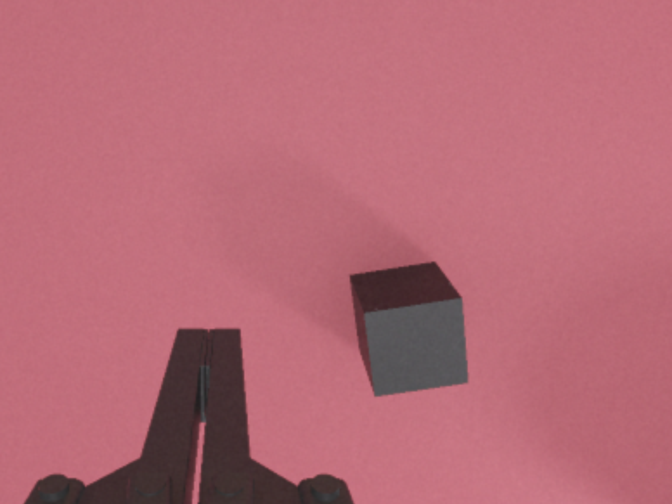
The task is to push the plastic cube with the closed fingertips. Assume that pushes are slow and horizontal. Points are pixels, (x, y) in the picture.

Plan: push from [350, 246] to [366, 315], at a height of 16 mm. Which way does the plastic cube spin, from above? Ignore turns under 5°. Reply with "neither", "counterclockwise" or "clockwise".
counterclockwise
